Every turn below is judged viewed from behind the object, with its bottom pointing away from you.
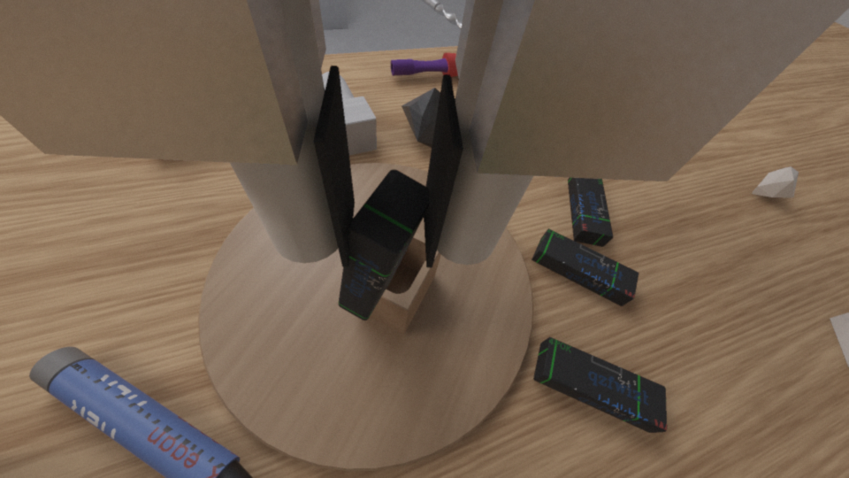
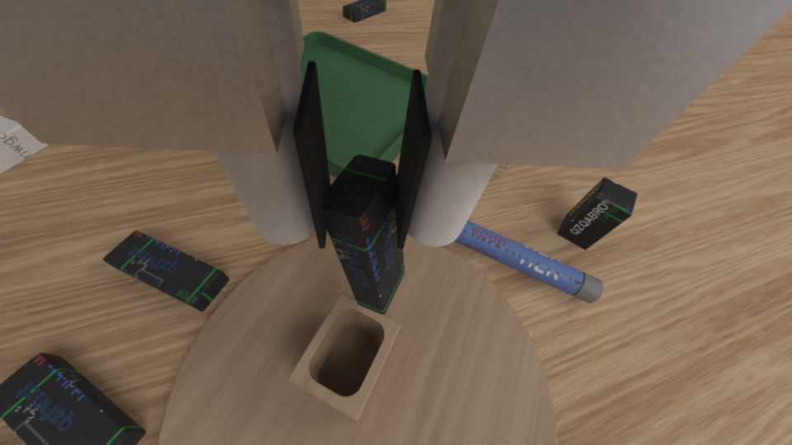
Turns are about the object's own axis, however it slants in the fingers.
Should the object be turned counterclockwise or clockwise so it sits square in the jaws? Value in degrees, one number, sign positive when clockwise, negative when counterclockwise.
-28
